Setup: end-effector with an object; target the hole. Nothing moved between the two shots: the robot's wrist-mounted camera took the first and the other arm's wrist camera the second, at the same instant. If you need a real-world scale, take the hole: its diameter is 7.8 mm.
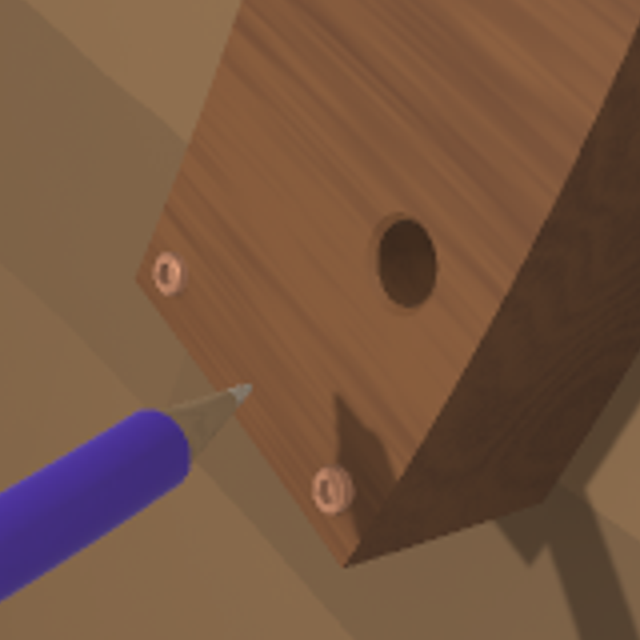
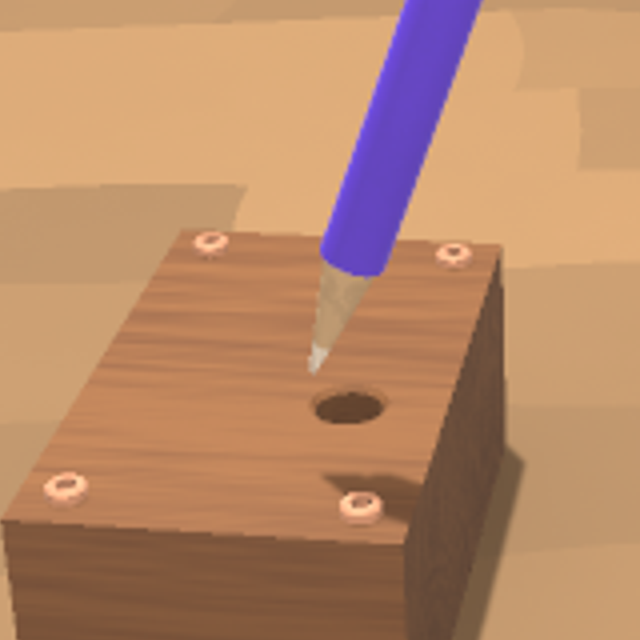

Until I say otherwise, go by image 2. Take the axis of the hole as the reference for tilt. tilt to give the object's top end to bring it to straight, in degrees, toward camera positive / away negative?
-4°
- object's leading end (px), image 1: (249, 387)

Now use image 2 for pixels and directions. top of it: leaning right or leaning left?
right

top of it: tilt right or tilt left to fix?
left
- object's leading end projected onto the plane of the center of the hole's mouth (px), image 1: (340, 367)
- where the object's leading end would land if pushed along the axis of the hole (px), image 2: (318, 462)
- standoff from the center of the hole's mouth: 11.5 mm
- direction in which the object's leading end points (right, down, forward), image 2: [-0.33, 0.84, 0.43]
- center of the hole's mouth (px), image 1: (400, 264)
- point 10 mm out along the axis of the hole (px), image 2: (344, 327)
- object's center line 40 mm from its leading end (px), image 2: (427, 47)

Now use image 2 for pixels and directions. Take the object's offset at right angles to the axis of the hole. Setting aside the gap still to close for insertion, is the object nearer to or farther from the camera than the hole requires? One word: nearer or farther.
nearer

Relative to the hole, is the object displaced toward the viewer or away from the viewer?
Toward the viewer
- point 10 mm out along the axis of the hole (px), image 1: (321, 279)
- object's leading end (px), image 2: (312, 371)

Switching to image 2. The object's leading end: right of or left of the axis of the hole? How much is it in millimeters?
left, 3.8 mm
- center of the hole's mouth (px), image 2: (349, 404)
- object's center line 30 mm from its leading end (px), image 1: (39, 523)

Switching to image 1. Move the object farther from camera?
No

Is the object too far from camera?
Yes
